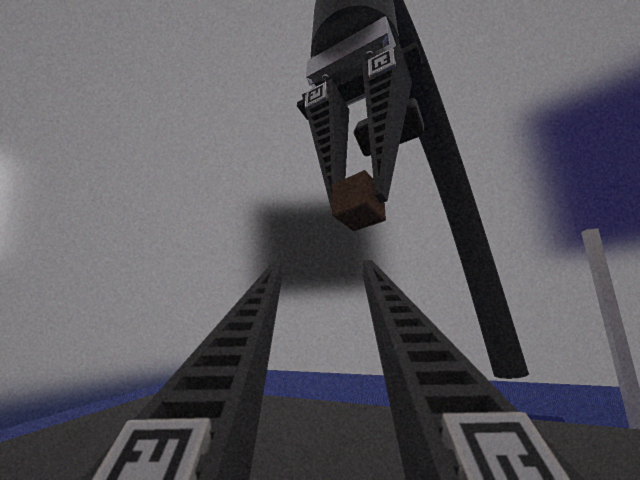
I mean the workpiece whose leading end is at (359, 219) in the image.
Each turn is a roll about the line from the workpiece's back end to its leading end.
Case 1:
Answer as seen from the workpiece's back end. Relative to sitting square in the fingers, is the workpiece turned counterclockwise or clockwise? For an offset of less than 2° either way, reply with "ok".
Clockwise
